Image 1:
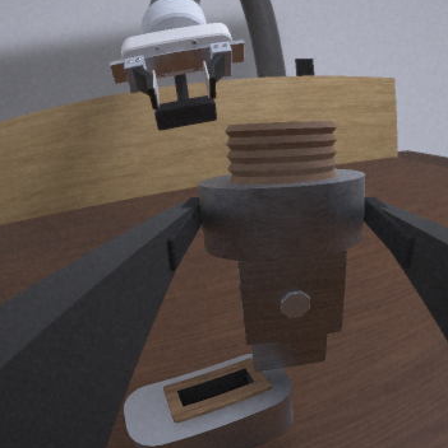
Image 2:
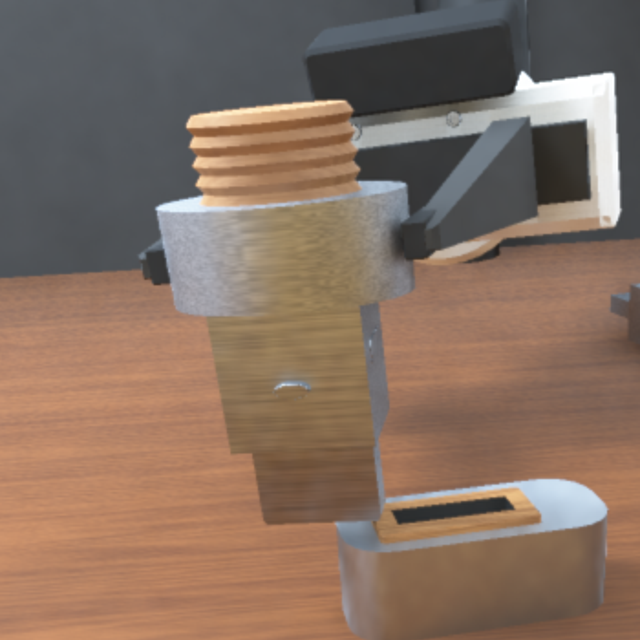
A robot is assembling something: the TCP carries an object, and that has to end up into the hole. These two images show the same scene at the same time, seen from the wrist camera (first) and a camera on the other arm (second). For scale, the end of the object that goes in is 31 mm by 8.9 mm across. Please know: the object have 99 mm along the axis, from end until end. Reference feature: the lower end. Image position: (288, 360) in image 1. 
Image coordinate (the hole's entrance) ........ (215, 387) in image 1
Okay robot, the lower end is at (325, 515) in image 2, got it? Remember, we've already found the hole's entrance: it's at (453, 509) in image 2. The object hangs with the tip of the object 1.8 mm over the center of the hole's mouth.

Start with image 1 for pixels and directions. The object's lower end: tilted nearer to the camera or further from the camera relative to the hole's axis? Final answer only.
nearer
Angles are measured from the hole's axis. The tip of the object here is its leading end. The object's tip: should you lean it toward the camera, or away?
away
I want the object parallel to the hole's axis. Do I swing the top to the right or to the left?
left
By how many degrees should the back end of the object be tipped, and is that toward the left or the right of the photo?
3°, toward the left.
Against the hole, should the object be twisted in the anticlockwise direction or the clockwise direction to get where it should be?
anticlockwise
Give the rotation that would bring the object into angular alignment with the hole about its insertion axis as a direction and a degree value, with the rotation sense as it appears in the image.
anticlockwise 18 deg
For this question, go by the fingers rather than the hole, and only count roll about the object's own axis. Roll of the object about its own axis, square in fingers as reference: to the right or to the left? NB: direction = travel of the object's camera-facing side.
right
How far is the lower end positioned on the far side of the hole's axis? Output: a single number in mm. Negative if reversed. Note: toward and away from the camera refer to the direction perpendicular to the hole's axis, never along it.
7.7
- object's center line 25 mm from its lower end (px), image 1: (287, 315)
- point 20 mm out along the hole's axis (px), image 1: (206, 354)
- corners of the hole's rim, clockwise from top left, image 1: (177, 390), (245, 367), (254, 381), (182, 406)
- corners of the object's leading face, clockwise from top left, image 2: (274, 511), (383, 506), (378, 520), (267, 524)
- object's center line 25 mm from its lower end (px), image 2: (312, 426)
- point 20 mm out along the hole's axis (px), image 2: (451, 438)
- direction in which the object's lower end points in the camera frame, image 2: [0.09, 0.90, 0.44]
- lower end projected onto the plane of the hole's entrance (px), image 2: (326, 522)
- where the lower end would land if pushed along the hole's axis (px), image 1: (288, 363)
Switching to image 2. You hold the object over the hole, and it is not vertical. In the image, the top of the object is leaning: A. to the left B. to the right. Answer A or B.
A
